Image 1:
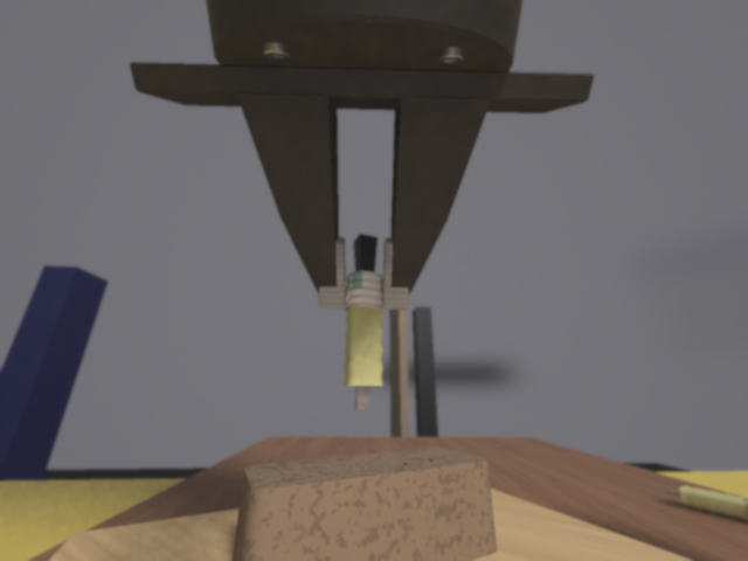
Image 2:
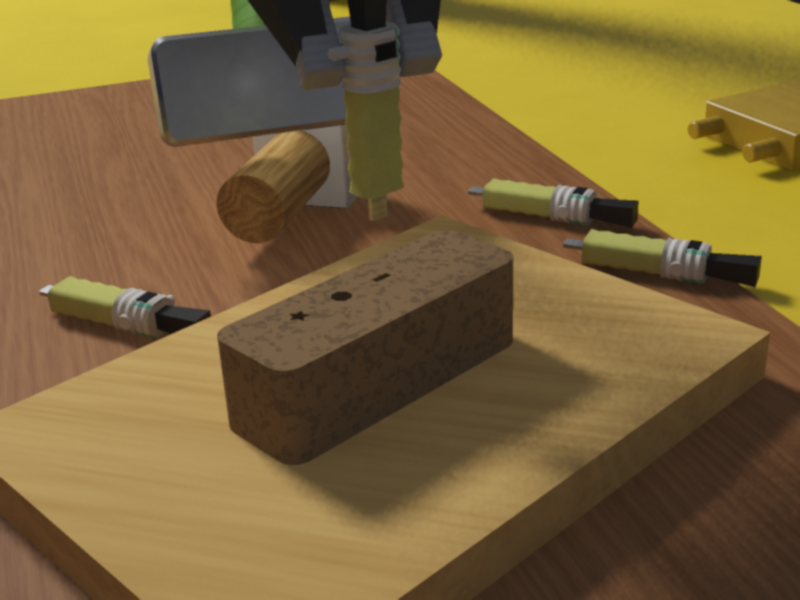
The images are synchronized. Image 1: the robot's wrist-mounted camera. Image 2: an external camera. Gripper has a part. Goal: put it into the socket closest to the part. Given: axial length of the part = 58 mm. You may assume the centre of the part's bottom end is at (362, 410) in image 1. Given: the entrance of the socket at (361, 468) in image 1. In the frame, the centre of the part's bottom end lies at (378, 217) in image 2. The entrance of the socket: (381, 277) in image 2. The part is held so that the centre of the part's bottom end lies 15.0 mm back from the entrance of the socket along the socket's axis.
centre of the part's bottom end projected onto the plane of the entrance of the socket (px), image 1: (361, 468)
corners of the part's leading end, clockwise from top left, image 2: (369, 219), (383, 214), (387, 216), (373, 221)

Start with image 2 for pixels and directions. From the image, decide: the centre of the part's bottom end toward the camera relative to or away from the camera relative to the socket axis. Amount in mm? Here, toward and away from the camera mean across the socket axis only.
0.0 mm

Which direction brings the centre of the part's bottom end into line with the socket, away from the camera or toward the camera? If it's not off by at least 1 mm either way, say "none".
none
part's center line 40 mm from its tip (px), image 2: (369, 42)
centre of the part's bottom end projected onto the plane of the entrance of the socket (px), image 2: (381, 277)
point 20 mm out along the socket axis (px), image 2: (376, 197)
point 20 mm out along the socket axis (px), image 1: (363, 393)
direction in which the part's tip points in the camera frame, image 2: [0.04, 0.89, 0.46]

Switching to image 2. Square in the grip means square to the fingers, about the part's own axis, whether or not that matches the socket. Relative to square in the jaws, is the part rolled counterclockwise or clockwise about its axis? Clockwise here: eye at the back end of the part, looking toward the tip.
counterclockwise
